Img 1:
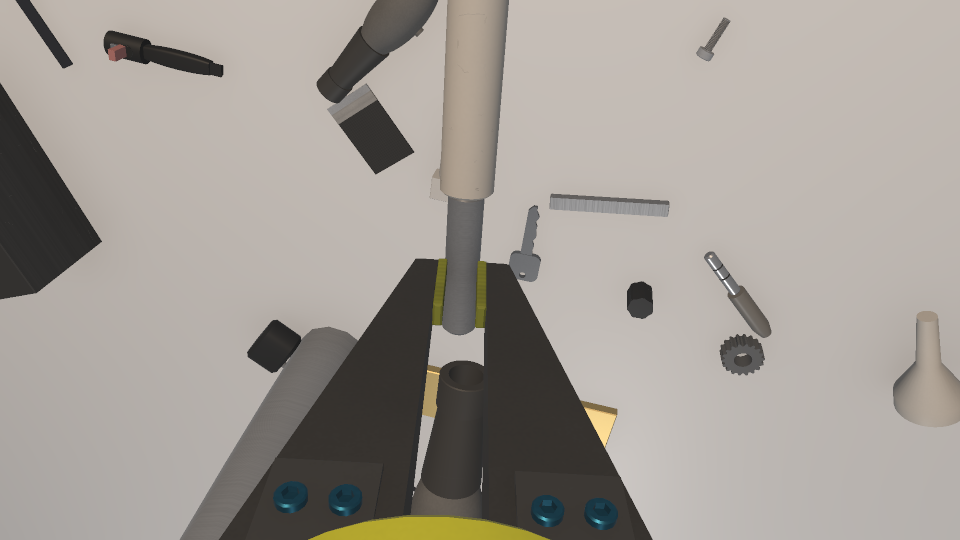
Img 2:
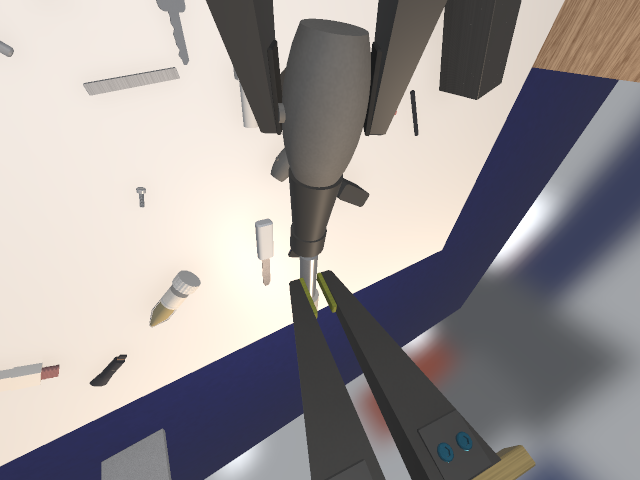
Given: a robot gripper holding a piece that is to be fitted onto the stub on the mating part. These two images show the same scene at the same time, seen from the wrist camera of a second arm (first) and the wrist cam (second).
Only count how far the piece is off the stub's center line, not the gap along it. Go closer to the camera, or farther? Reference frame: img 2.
Farther.
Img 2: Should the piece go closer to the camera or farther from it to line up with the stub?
Farther
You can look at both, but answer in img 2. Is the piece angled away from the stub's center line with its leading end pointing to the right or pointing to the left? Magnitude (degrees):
4.1 degrees left
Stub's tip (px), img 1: [458, 328]
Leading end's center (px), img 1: [466, 374]
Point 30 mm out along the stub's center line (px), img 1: [453, 411]
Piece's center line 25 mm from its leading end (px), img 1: [456, 442]
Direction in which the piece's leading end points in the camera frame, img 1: [0.13, -0.90, -0.43]
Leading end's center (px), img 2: [306, 244]
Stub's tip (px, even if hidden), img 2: [308, 251]
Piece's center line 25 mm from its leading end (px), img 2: [312, 202]
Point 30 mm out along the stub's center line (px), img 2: [310, 206]
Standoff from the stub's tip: 12 mm
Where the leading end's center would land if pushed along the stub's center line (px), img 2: [306, 260]
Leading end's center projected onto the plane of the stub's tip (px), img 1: [468, 338]
